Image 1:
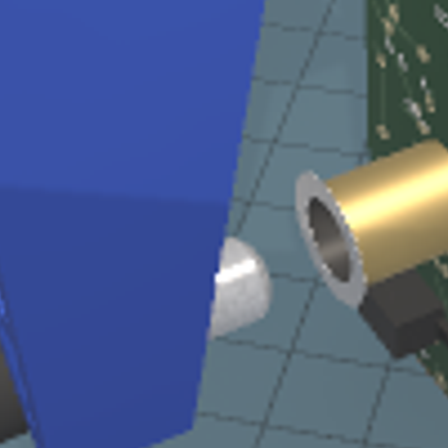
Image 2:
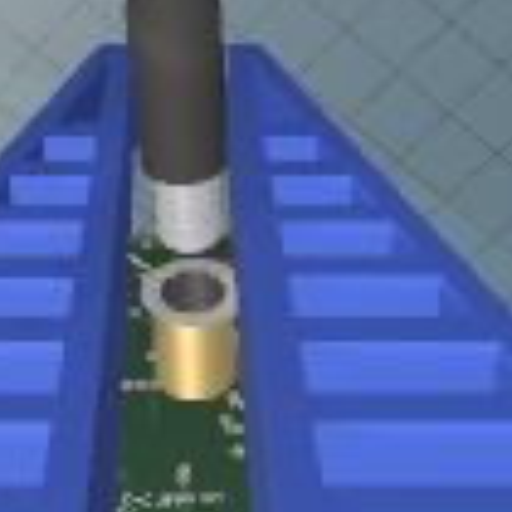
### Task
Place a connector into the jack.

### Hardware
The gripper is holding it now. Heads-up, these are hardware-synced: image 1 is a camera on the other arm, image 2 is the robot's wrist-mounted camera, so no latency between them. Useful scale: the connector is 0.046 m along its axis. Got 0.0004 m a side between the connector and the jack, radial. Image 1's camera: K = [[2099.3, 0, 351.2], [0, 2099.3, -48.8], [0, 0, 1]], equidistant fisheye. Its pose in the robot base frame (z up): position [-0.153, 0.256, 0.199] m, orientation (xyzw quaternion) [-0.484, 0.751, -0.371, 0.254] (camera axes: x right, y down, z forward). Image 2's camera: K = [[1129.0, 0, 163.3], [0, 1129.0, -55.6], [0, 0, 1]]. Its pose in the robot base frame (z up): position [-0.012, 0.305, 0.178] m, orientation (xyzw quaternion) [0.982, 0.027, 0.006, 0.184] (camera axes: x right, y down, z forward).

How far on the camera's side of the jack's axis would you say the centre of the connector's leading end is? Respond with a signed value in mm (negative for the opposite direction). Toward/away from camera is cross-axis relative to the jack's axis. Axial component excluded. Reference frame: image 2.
-0.6

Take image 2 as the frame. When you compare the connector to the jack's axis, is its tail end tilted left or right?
Left

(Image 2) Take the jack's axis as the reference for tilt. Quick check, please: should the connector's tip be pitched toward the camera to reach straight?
Yes
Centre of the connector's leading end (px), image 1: [257, 273]
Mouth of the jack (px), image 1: [329, 240]
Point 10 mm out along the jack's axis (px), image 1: [247, 272]
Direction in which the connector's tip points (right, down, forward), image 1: [0.86, -0.30, 0.42]
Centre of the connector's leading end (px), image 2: [190, 239]
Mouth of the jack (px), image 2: [193, 291]
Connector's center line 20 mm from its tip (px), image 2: [181, 122]
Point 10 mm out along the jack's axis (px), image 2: [191, 235]
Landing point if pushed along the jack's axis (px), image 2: [192, 288]
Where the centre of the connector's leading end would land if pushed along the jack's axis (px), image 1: [329, 244]
